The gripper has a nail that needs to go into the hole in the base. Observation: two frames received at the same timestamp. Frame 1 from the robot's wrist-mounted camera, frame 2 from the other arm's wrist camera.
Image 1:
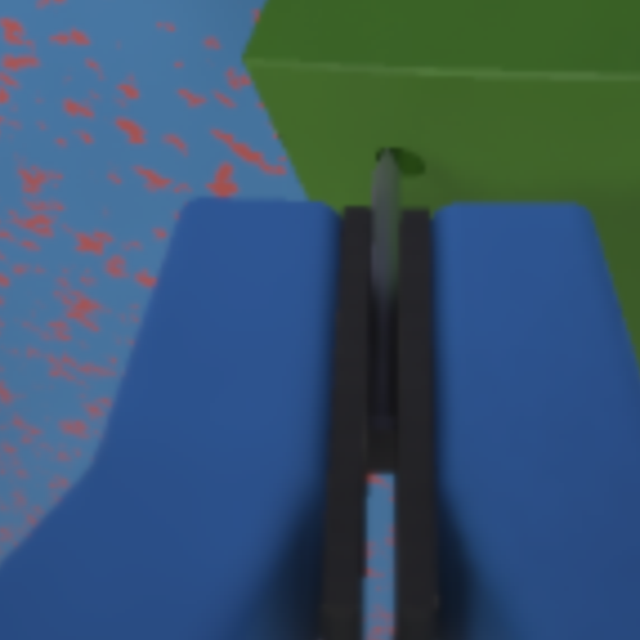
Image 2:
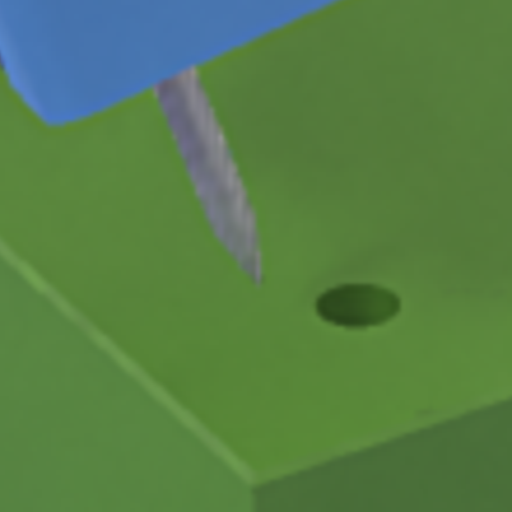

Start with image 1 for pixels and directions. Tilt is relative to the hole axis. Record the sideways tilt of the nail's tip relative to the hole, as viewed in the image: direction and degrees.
Left, 10.8°
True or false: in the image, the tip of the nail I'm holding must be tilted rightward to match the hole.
True
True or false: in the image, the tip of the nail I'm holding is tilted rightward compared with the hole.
False
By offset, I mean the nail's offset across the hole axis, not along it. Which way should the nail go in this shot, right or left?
It should go right.
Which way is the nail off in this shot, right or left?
It's off to the left.
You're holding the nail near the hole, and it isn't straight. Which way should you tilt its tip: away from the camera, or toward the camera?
toward
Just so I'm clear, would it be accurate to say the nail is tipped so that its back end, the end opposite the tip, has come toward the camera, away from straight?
Yes
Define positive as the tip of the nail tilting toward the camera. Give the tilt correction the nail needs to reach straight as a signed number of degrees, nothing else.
18.7
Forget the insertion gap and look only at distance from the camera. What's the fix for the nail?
Move it away from the camera.
